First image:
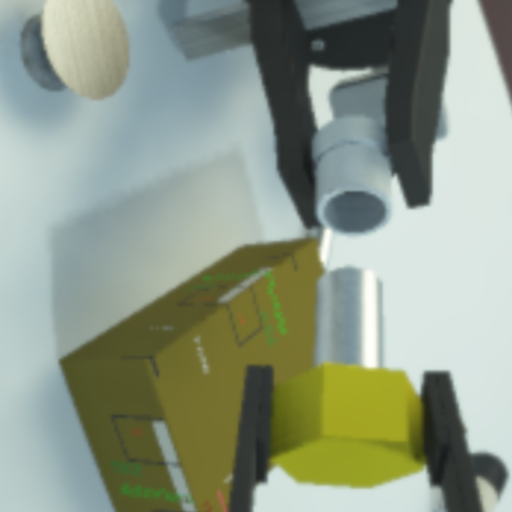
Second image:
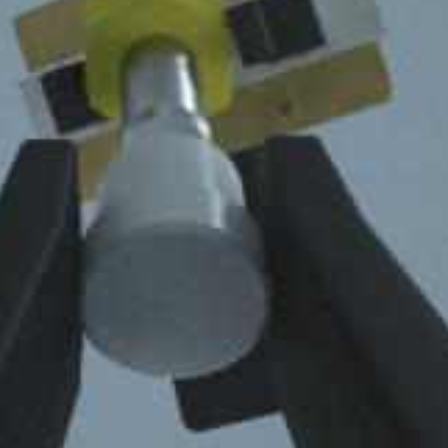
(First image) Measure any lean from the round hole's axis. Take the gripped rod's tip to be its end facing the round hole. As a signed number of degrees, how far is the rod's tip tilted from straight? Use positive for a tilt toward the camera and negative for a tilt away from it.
+4.0°
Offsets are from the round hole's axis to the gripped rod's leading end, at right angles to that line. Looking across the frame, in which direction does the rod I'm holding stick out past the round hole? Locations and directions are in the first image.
To the left.
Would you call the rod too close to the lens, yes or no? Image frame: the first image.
Yes
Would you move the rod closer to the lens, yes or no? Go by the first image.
No
